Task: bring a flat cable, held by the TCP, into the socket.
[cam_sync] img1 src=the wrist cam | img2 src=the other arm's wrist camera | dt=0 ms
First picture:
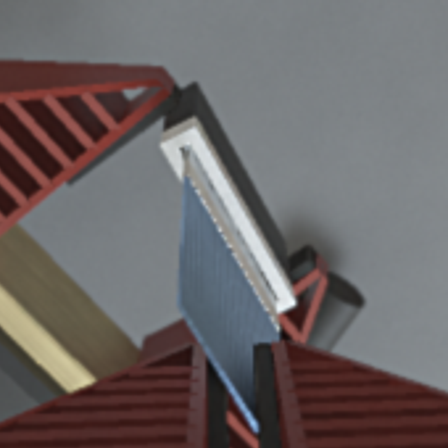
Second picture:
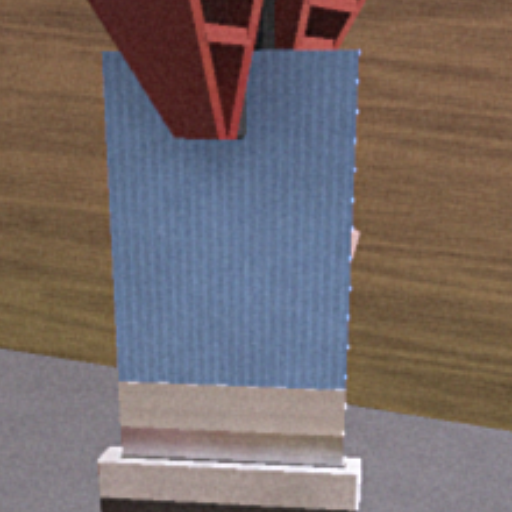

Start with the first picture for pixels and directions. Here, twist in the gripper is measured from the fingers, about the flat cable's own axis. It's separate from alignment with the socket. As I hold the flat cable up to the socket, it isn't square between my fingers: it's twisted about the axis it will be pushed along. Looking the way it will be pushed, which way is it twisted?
Counterclockwise
